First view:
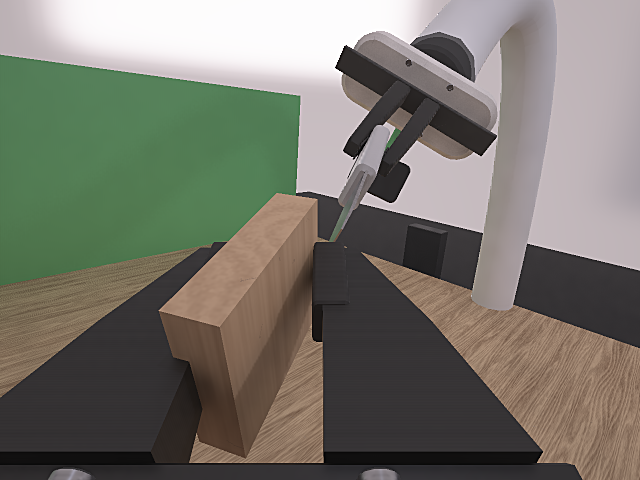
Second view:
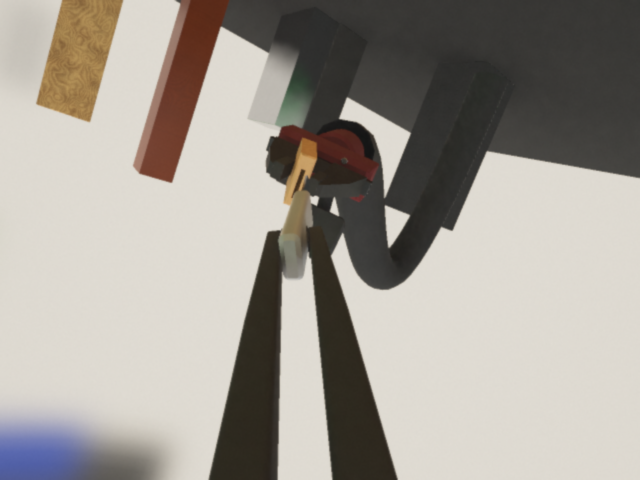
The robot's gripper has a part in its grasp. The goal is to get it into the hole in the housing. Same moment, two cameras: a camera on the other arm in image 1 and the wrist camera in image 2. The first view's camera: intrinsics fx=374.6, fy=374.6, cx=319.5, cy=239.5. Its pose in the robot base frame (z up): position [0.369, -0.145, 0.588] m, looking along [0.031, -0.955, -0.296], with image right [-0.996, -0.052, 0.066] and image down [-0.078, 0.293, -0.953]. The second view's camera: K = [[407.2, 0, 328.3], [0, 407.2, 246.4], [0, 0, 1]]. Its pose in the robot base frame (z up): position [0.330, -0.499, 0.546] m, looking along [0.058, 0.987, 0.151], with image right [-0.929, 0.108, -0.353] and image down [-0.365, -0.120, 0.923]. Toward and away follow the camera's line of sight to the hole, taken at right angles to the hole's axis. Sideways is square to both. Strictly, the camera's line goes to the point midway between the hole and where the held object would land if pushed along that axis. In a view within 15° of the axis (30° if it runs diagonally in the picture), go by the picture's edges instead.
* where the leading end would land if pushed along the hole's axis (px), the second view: (309, 179)
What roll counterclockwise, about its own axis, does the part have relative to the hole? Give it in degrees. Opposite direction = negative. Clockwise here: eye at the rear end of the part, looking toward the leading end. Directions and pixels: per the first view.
25
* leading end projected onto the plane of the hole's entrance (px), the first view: (318, 269)
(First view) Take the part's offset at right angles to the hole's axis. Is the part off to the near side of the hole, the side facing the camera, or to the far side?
far
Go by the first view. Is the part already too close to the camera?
No
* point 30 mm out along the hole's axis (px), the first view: (331, 201)
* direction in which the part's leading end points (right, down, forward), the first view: [-0.25, 0.52, -0.82]
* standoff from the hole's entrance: 15 mm
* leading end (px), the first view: (334, 241)
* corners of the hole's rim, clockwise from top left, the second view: (301, 168), (305, 170), (295, 199), (291, 197)
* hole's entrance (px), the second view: (298, 184)
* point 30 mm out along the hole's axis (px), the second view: (296, 200)
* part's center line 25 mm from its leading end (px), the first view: (349, 205)
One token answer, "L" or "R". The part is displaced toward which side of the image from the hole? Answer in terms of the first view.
R
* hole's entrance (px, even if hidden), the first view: (299, 249)
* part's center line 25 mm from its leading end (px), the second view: (305, 200)
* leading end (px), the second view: (309, 186)
